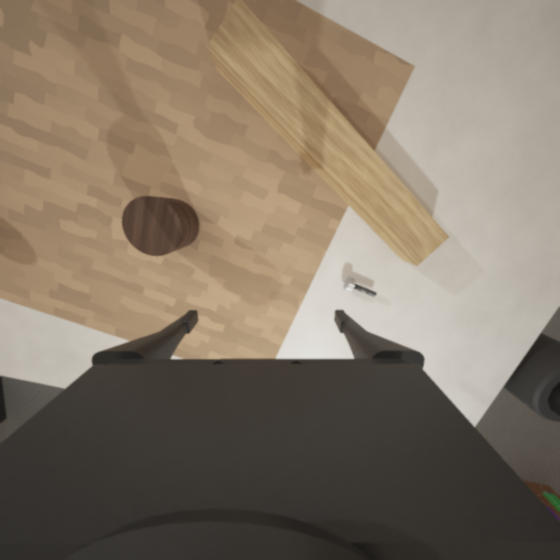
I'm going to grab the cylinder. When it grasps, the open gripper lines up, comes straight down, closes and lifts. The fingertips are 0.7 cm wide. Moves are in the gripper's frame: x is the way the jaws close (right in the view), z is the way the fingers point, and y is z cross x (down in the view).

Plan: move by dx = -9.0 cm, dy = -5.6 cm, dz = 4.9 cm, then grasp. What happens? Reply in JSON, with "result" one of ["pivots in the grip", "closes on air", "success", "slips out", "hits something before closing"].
{"result": "success"}
